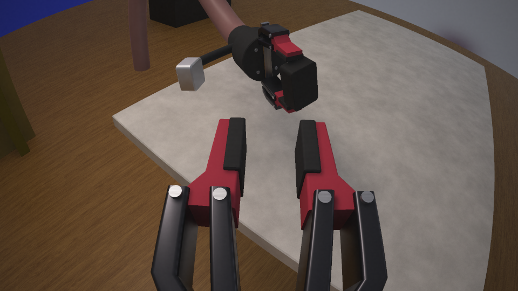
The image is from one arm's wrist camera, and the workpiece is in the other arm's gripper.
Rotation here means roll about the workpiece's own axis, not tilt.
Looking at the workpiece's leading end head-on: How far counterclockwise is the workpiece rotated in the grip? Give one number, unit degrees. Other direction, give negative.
9
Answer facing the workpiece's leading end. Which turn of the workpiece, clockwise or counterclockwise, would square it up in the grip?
clockwise
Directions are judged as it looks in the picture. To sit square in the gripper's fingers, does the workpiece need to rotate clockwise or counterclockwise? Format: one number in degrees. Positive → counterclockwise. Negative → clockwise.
-9
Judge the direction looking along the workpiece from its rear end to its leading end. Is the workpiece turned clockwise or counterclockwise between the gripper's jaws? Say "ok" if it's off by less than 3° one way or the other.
clockwise
